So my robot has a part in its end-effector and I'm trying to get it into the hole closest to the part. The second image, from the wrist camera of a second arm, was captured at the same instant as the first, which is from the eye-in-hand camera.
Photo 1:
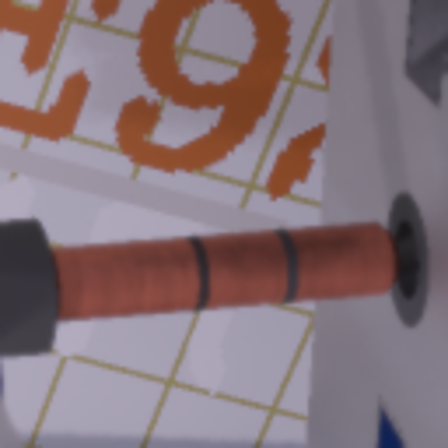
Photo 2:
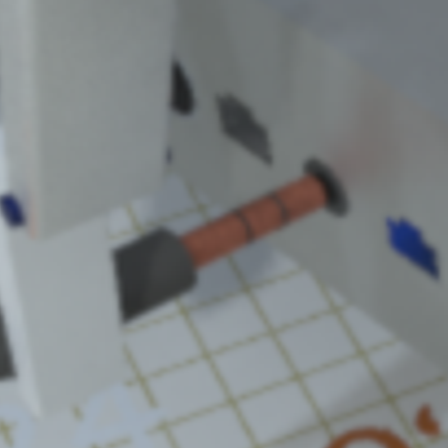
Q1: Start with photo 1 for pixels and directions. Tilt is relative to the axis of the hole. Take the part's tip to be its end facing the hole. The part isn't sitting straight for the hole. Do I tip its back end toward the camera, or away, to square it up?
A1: Away
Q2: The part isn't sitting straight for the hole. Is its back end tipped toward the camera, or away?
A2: Toward
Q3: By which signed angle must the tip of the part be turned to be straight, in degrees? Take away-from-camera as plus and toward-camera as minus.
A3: -7°
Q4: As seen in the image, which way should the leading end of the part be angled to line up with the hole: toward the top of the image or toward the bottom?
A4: bottom
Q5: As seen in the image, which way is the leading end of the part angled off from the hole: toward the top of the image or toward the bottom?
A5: top
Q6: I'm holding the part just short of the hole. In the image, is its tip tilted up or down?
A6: Up
